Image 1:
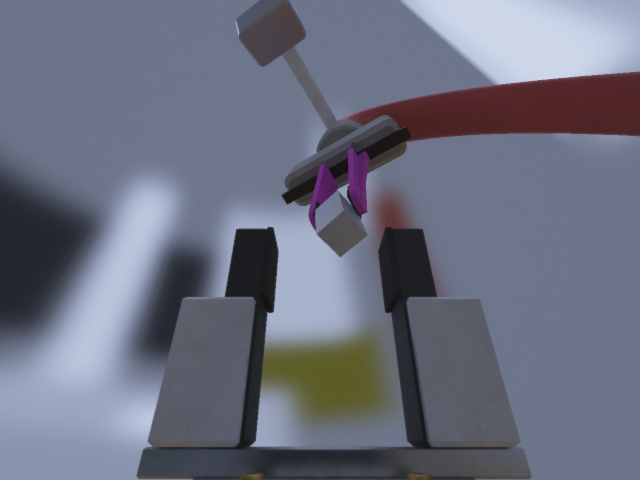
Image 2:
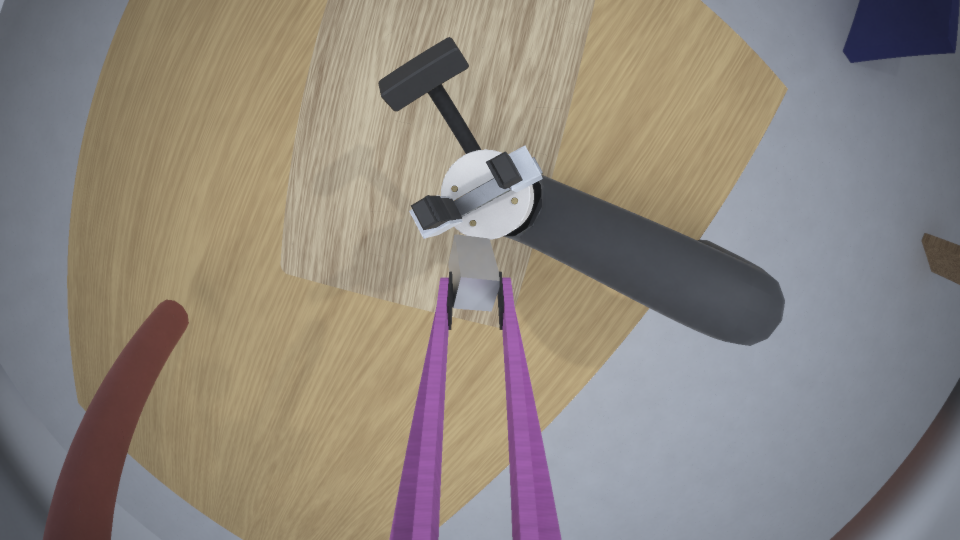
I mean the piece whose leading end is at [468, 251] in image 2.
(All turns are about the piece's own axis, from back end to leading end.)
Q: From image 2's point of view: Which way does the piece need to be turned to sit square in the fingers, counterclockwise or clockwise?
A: Counterclockwise
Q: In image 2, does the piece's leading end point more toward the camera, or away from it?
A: Away
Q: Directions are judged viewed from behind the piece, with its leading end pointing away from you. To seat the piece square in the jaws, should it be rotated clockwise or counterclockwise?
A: Counterclockwise
